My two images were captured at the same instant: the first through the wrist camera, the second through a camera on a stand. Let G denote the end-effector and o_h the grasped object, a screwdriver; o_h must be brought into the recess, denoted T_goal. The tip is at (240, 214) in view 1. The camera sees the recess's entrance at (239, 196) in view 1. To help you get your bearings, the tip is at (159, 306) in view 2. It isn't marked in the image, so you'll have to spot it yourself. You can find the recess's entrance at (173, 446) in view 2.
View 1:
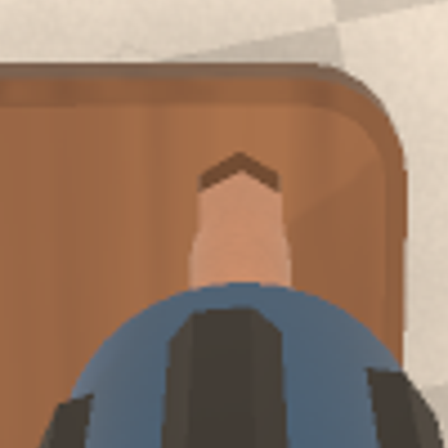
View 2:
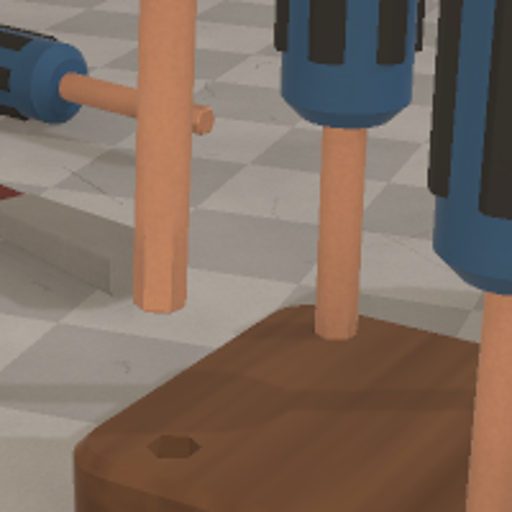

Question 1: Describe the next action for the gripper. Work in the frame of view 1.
Tilt the screwdriver's rear end 4° toward the top of the picture, pivoting on its tip. Roll it 2° anticlockwise, as seen from its rear end. Shift the screwdriver 3.1 mm toward the bottom of the picture. Then slide it straight in.
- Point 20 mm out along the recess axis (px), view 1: (239, 252)
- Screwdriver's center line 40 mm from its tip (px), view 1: (242, 419)
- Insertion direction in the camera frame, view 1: [0.00, -0.35, 0.94]
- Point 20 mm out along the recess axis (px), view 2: (172, 307)
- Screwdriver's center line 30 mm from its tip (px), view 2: (166, 66)
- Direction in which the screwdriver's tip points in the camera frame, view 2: [-0.08, 0.92, 0.38]
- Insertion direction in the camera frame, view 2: [-0.05, 0.90, 0.44]
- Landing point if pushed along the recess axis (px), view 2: (160, 456)
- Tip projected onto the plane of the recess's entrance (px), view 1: (239, 159)
